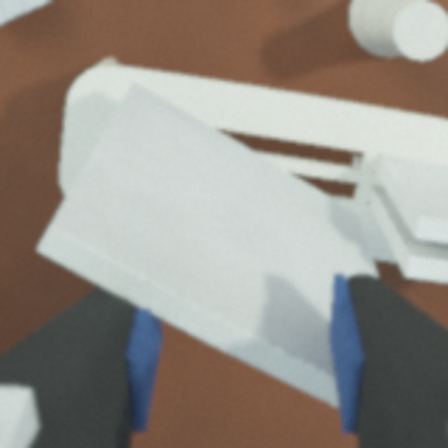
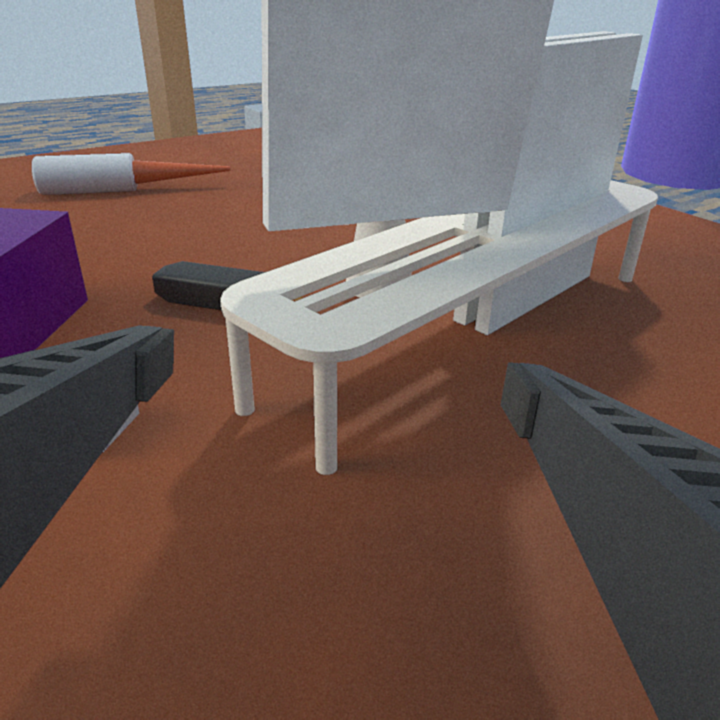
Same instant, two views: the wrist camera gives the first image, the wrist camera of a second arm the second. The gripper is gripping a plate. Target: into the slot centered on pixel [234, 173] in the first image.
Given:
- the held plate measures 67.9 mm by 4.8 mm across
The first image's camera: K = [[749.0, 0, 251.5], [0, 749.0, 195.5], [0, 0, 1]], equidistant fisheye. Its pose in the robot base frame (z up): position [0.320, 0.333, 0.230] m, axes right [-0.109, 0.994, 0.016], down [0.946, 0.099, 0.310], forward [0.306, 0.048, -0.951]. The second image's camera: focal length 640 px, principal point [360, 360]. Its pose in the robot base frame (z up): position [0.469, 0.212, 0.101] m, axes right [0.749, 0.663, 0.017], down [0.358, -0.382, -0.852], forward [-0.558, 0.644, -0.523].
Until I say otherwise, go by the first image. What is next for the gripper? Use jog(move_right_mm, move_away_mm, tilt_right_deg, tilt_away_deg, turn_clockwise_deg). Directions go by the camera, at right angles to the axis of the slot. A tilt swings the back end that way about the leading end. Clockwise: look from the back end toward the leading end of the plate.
jog(-2.6, 7.9, 1, -5, -23)
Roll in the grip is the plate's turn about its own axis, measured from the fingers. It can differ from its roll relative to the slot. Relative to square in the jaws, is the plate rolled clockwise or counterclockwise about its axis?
Clockwise
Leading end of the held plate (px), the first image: [244, 156]
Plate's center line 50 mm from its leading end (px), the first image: [243, 245]
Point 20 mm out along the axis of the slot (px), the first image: [234, 196]
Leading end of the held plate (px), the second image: [392, 216]
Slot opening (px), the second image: [410, 269]
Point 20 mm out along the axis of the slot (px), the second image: [415, 193]
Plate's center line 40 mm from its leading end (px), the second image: [412, 48]
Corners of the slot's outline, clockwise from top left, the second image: [304, 306], [479, 234], [495, 240], [320, 315]
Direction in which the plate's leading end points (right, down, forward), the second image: [-0.08, 0.82, 0.57]
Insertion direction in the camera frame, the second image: [-0.02, 0.85, 0.52]
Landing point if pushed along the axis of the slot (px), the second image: [390, 259]
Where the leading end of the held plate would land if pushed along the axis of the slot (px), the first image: [244, 145]
